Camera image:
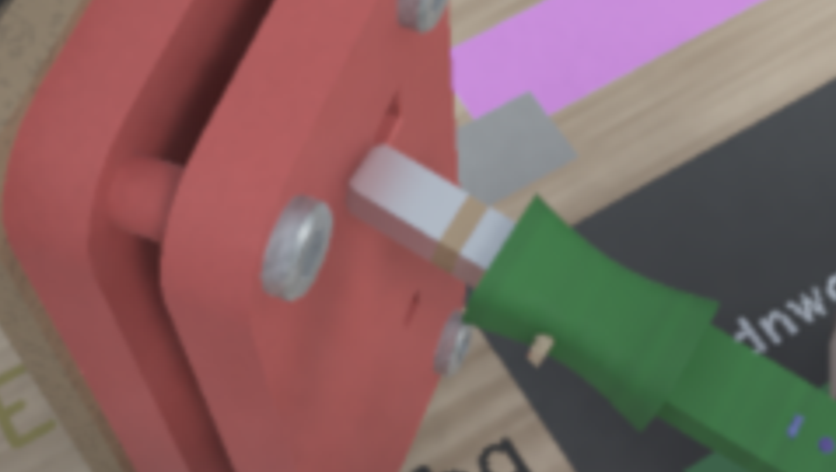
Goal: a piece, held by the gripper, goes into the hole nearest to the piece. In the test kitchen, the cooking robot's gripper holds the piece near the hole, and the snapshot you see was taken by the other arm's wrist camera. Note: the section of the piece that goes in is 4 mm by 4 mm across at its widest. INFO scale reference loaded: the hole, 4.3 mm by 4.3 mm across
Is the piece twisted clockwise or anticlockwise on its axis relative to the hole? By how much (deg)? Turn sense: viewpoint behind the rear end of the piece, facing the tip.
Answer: Can't tell exactly from this view: probably between 8° clockwise and 20° anticlockwise. I'd look again from closer, or from another side.
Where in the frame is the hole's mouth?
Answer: (388, 127)
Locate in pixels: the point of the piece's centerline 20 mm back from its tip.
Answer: (609, 325)
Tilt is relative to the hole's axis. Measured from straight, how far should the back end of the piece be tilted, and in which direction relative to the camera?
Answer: 6°, toward the camera
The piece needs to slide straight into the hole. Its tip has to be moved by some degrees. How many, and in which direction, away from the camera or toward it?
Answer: 6 degrees, away from the camera.
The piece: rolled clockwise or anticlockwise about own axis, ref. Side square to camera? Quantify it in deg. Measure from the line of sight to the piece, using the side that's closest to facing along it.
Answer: Can't tell exactly from this view: somewhere between 30° clockwise and 2° clockwise. I'd look again from closer, or from another side.
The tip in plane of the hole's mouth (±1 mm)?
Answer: Yes
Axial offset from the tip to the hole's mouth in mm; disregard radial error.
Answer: 1 mm
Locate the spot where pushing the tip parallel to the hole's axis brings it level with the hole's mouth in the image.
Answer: (350, 171)
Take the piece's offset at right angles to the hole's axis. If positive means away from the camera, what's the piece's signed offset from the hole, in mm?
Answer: -6 mm
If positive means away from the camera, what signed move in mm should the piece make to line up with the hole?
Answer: +6 mm
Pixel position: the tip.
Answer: (359, 174)
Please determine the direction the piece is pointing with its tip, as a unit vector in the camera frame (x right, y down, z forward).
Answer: [-0.85, -0.51, 0.08]
